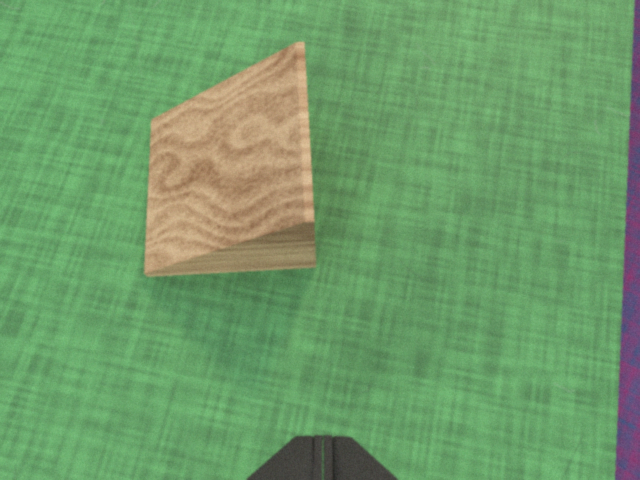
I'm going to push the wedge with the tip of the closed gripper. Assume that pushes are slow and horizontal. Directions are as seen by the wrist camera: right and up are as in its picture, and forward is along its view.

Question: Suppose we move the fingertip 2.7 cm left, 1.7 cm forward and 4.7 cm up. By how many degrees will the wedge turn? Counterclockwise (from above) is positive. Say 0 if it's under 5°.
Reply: -11
